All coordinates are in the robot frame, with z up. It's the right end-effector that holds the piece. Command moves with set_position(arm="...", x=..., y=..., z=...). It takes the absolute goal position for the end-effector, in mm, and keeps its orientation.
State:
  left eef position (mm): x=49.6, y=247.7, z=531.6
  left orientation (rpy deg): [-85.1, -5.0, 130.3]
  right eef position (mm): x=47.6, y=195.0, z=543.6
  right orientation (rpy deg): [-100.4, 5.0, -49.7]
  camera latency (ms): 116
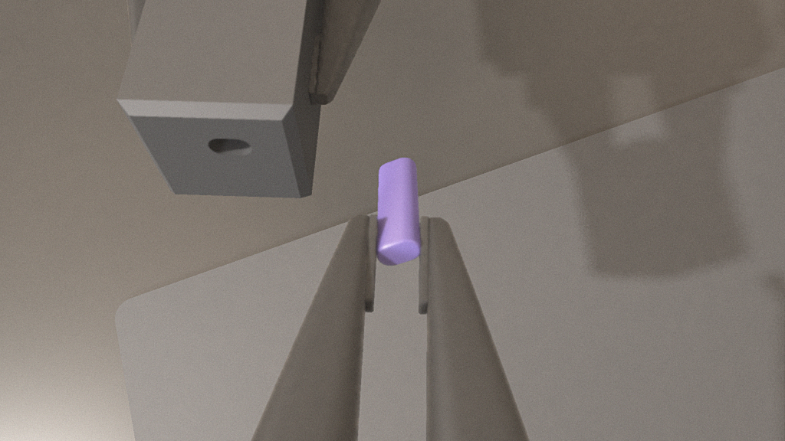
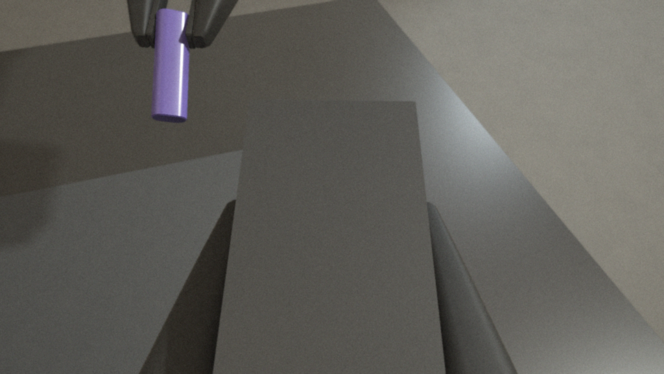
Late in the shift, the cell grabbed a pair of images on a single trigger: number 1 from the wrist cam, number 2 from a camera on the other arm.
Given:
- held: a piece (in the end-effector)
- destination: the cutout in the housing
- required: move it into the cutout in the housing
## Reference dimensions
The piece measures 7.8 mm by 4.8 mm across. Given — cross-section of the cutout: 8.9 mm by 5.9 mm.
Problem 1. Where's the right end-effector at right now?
x=47.6, y=195.0, z=543.6
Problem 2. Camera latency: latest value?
116 ms
